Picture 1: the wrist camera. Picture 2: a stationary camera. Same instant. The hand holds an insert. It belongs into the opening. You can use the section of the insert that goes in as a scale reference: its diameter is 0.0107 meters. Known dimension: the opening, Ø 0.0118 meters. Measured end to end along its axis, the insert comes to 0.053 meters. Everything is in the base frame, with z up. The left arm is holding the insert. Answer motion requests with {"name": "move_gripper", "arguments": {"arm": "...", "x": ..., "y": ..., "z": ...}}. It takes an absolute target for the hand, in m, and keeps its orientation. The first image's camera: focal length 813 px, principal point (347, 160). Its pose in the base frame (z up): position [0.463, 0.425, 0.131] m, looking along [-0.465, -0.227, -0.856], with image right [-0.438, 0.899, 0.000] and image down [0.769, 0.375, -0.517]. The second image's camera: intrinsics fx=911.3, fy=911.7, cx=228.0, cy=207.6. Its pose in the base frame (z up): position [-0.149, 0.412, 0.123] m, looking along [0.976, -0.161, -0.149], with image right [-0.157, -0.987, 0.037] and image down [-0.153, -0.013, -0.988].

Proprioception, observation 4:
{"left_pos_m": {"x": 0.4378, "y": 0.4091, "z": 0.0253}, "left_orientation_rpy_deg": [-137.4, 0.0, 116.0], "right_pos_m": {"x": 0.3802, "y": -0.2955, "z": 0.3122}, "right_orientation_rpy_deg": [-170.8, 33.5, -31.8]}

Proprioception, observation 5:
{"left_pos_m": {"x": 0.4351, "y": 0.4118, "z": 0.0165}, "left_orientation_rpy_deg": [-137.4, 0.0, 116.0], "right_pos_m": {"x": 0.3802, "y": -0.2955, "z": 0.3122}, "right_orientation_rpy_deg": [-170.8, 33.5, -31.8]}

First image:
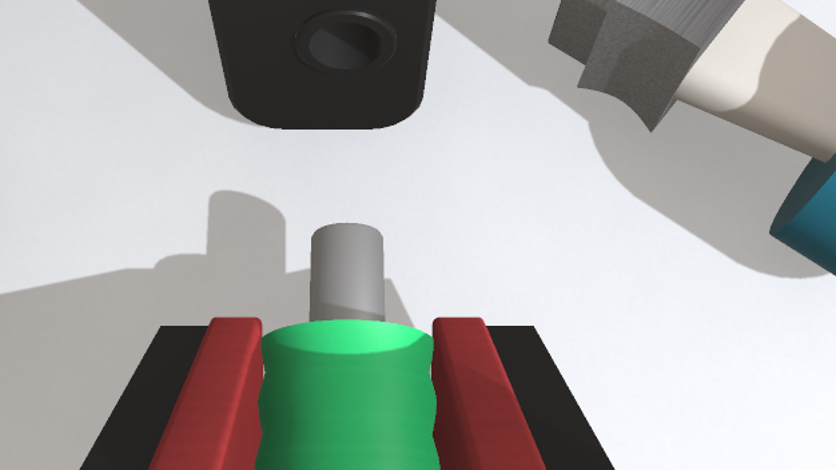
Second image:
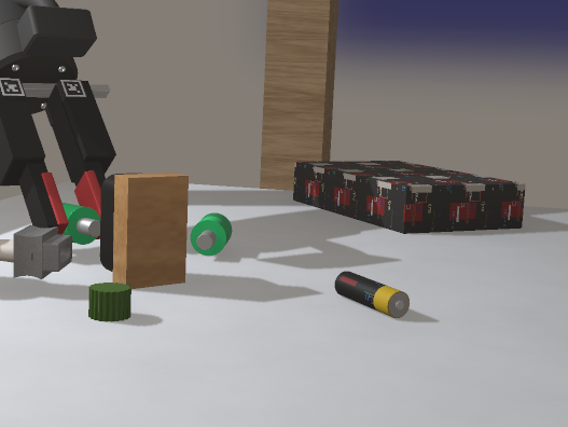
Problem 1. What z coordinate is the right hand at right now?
0.3122 m
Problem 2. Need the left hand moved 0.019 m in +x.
{"name": "move_gripper", "arguments": {"arm": "left", "x": 0.4541, "y": 0.4118, "z": 0.0165}}
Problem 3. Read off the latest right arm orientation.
[-170.8, 33.5, -31.8]
